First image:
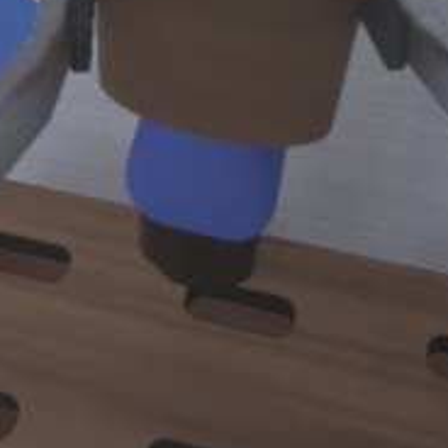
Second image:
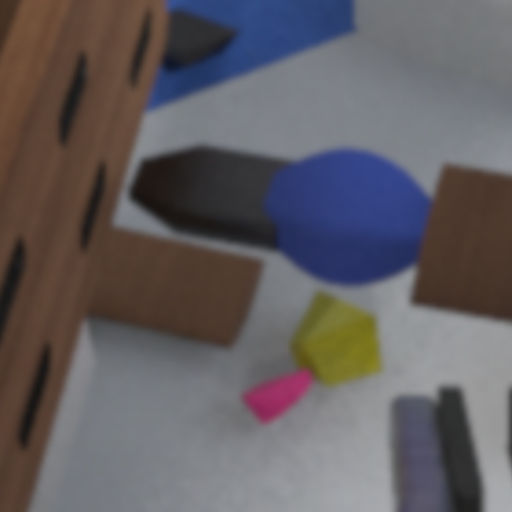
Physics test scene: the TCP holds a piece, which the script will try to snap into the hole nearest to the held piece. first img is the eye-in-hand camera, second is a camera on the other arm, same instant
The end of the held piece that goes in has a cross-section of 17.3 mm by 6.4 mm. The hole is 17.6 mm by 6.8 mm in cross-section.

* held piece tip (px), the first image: (194,279)
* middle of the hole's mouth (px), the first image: (239,308)
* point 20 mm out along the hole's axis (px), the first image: (235,245)
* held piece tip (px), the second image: (135,179)
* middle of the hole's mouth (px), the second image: (93,206)
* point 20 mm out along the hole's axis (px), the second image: (216,218)
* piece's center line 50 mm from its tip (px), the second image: (435,233)
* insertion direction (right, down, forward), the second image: [-0.99, -0.10, 0.07]
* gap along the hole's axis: 5.3 mm
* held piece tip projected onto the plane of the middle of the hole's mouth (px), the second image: (103,176)
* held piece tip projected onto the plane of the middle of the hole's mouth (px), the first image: (196,295)
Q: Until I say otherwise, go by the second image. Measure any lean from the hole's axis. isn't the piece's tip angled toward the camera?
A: no
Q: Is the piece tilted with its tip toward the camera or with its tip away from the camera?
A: It's tilted 4° with its tip away from the camera.
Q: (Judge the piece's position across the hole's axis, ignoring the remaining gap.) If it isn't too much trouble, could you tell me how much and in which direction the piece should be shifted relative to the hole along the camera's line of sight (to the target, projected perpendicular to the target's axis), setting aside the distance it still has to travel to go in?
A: 4.9 mm toward the camera
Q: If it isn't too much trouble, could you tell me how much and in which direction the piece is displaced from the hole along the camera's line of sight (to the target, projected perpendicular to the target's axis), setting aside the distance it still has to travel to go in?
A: 4.9 mm away from the camera
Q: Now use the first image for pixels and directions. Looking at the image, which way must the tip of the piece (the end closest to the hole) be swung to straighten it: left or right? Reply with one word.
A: right
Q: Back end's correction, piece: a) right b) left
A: b
